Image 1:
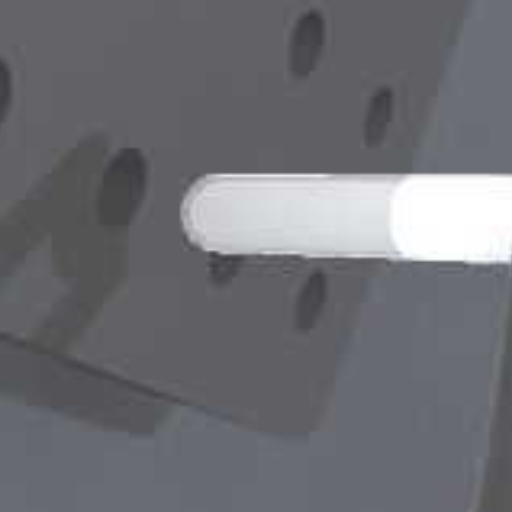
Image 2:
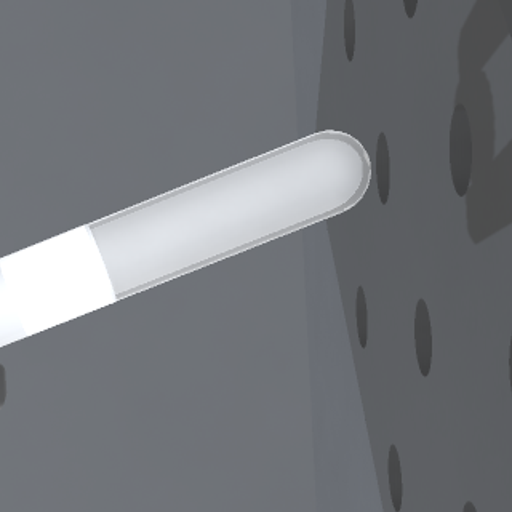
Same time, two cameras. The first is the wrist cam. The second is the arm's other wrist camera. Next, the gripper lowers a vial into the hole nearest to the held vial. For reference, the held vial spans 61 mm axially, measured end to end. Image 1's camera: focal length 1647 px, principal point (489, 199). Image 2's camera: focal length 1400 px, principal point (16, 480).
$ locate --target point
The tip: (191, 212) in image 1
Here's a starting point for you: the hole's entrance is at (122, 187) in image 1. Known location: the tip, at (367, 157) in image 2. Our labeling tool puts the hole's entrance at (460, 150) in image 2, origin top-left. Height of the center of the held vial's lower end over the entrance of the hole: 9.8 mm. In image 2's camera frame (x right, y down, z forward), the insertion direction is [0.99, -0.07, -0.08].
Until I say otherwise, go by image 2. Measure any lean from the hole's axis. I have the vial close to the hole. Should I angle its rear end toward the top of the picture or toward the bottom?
Top
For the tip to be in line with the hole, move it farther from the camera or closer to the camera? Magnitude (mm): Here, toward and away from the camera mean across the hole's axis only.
Farther, 0.7 mm
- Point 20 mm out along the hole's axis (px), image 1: (272, 231)
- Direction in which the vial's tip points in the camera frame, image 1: [-0.87, -0.01, 0.50]
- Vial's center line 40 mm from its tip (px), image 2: (14, 297)
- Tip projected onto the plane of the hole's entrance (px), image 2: (461, 149)
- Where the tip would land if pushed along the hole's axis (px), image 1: (119, 191)
